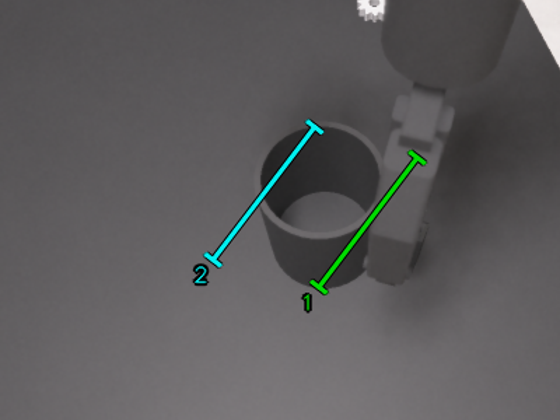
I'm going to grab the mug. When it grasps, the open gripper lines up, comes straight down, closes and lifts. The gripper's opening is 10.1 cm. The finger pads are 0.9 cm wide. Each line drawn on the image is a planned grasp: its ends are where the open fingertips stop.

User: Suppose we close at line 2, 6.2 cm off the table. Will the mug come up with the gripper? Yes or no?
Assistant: No
